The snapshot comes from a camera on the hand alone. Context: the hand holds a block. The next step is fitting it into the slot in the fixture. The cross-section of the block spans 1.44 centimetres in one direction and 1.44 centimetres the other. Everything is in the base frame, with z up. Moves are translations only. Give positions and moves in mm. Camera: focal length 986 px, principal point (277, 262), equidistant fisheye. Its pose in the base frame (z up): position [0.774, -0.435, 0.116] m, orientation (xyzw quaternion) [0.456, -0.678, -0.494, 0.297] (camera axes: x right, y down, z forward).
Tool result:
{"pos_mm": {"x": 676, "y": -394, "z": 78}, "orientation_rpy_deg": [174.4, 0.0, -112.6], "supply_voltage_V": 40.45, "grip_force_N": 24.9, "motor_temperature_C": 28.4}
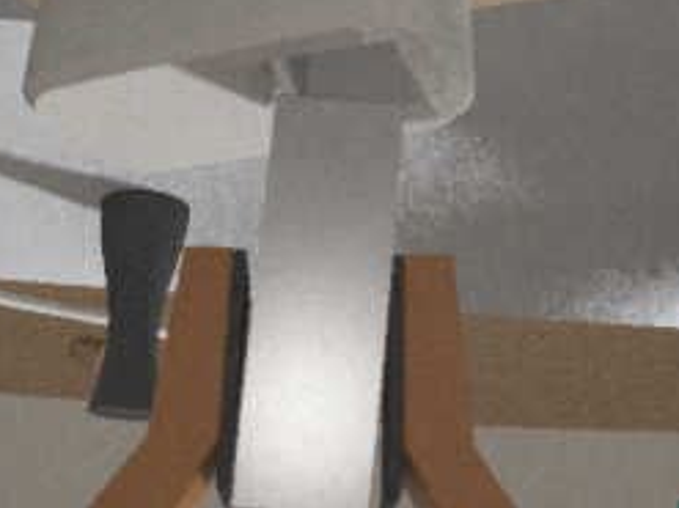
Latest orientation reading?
[174.4, 0.0, -112.6]
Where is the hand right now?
{"x": 676, "y": -394, "z": 78}
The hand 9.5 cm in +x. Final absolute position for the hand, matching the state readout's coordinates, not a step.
{"x": 771, "y": -394, "z": 78}
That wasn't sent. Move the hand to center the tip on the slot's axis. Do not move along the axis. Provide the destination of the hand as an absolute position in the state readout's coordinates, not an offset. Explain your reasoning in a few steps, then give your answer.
Now at {"x": 676, "y": -394, "z": 78}
Move by {"x": -1, "y": 0, "z": 0}
x: 676 - 1 = 675
y: -394 + 0 = -394
z: 78 + 0 = 78
Final answer: {"x": 675, "y": -394, "z": 78}
